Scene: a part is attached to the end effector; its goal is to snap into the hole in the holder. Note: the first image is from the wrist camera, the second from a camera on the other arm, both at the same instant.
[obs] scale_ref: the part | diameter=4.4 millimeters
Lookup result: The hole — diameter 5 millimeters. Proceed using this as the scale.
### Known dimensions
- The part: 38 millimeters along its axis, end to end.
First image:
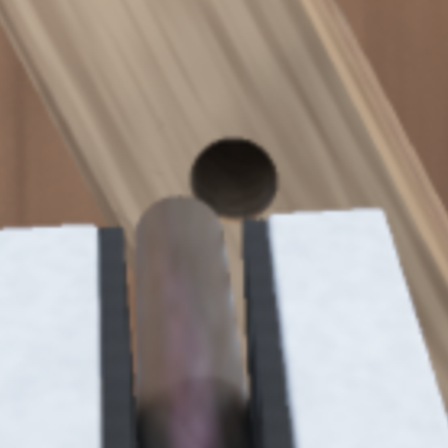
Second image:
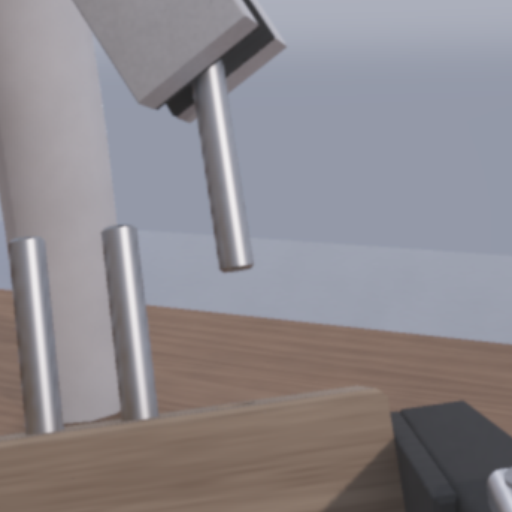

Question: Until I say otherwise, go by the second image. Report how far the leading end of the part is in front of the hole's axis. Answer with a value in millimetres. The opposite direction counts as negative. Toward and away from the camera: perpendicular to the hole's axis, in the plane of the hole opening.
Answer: -1.8
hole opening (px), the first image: [233, 180]
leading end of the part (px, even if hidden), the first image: [179, 237]
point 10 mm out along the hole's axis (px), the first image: [233, 230]
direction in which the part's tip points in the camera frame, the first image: [0.02, -0.09, 1.00]
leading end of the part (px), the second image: [237, 270]
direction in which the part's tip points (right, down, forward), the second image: [0.15, 0.98, -0.11]
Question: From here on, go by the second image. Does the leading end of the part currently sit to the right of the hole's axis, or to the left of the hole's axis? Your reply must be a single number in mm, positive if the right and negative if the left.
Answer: 2.5
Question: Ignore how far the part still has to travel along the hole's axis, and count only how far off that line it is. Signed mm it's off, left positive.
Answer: -2.5 mm
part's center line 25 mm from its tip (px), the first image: [193, 416]
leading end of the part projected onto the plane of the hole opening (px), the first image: [185, 155]
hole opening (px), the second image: [234, 405]
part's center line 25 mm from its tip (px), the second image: [208, 78]
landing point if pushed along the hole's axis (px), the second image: [254, 401]
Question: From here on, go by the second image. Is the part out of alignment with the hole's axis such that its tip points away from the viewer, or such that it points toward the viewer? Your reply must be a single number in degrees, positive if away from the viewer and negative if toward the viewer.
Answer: 2.3
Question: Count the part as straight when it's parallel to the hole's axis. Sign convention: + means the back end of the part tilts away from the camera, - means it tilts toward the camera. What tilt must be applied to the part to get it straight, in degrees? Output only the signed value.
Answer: +2.3
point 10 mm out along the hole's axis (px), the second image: [223, 322]
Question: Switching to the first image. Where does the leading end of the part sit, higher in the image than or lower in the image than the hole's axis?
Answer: higher
